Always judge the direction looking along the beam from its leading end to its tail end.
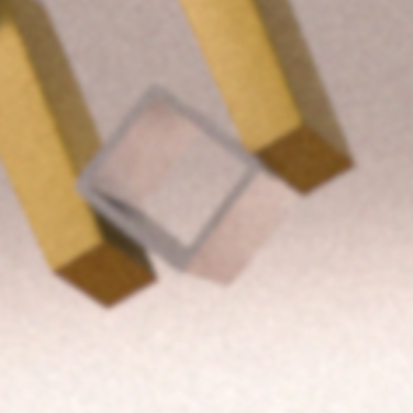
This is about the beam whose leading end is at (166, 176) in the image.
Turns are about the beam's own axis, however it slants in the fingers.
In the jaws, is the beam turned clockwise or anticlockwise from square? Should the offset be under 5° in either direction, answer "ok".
Anticlockwise
